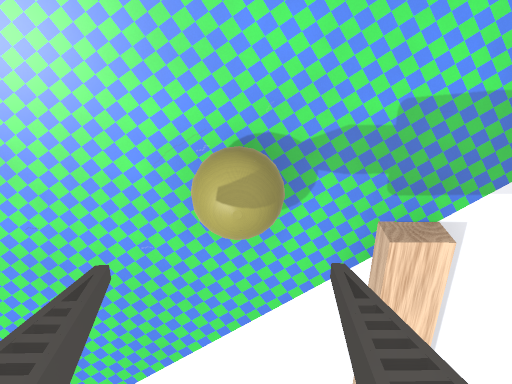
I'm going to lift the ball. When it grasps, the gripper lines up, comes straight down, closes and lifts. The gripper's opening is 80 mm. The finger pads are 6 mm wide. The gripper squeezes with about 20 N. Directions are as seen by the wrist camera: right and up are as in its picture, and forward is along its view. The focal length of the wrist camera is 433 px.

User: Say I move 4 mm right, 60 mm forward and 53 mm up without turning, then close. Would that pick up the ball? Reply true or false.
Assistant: false

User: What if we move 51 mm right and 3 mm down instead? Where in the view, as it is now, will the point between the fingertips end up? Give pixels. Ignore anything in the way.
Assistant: (362, 278)

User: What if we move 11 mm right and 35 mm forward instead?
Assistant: (252, 256)
